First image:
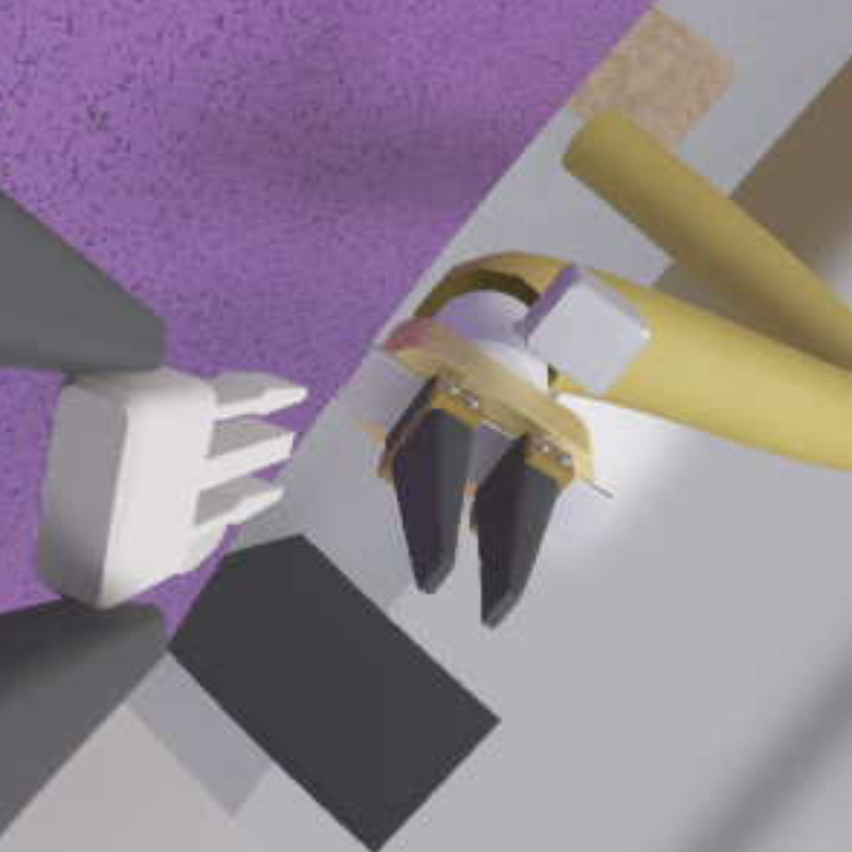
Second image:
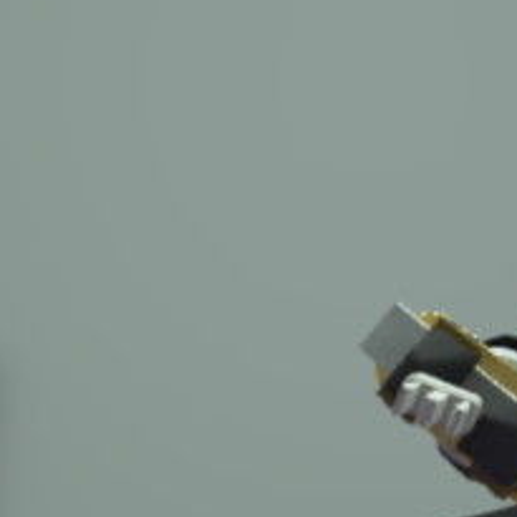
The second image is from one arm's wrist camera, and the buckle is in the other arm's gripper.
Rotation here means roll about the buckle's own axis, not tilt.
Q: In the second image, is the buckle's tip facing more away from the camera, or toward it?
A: Toward
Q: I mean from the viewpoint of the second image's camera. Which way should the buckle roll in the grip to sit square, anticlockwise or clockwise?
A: Clockwise
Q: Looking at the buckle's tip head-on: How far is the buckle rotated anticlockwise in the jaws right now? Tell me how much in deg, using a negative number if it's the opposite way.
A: +17.0
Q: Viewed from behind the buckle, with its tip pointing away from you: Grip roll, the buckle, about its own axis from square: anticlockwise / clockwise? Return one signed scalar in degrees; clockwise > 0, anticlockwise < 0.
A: +17.0
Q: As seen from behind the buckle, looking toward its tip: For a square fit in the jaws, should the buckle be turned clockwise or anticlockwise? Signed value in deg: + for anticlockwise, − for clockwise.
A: +17.0
